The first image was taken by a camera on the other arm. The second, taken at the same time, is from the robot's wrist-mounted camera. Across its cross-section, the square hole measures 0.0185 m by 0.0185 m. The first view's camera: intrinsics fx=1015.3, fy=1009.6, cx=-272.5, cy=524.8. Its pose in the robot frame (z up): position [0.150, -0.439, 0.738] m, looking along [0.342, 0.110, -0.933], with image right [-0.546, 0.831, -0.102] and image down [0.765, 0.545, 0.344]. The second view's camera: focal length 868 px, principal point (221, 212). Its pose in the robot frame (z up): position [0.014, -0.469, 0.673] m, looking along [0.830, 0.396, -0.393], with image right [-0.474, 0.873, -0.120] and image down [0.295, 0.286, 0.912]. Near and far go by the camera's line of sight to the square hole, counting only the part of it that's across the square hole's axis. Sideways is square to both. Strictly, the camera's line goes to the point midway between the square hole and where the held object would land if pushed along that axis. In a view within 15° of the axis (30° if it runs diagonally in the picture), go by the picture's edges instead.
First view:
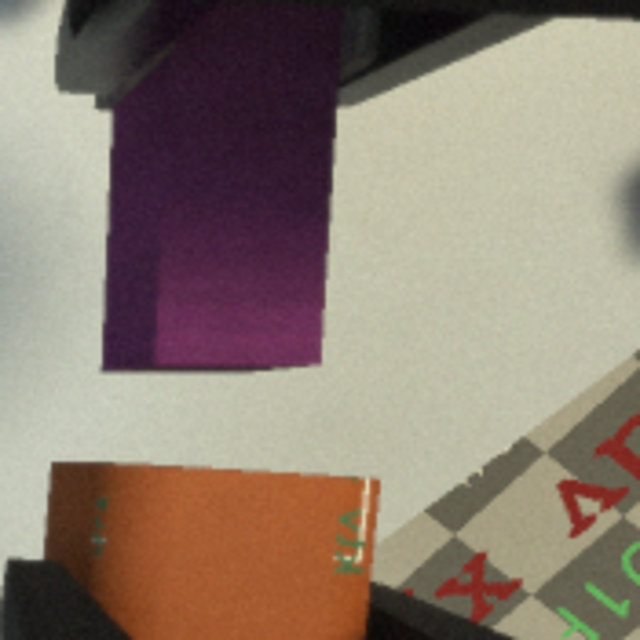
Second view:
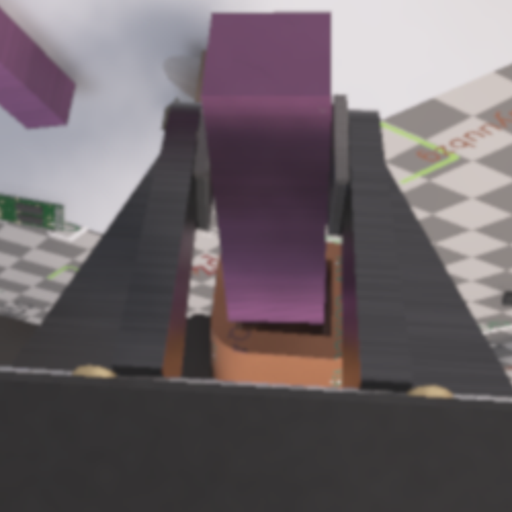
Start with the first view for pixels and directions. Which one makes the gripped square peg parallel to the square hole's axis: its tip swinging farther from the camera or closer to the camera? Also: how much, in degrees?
Closer, 3.4 degrees
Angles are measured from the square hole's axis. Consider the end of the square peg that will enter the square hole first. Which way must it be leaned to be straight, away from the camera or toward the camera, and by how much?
Toward the camera, 3.4°
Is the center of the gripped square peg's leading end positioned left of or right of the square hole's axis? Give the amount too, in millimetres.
0 mm
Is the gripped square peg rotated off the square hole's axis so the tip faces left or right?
Right
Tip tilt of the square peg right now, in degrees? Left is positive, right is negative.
-2.2°
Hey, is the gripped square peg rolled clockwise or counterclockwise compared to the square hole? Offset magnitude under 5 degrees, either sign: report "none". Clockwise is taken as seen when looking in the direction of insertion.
none
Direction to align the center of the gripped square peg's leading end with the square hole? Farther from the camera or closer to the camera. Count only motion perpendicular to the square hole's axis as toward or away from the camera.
Farther
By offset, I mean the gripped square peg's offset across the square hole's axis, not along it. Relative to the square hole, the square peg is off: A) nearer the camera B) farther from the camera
A
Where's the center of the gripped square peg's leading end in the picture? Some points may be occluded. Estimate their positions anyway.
(202, 369)
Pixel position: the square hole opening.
(190, 469)
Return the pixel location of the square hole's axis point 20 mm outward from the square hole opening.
(206, 298)
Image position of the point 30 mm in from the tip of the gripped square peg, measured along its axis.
(217, 91)
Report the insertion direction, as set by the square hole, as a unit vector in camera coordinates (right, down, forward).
[-0.06, 1.00, 0.06]
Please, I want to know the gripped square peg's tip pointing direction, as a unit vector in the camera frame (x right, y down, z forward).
[0.00, 0.99, 0.10]
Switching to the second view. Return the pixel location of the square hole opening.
(285, 293)
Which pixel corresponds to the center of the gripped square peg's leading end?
(277, 281)
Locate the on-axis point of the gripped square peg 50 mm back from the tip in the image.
(269, 82)
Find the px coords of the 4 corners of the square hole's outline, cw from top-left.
(242, 253), (333, 259), (331, 336), (235, 329)
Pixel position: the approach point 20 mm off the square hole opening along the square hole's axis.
(290, 229)
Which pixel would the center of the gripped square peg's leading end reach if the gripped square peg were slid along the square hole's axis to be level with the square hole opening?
(275, 315)
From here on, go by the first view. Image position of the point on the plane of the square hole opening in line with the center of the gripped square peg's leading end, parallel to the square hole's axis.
(193, 468)
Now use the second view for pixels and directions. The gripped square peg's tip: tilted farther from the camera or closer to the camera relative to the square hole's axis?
Farther
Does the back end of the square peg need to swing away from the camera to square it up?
Yes
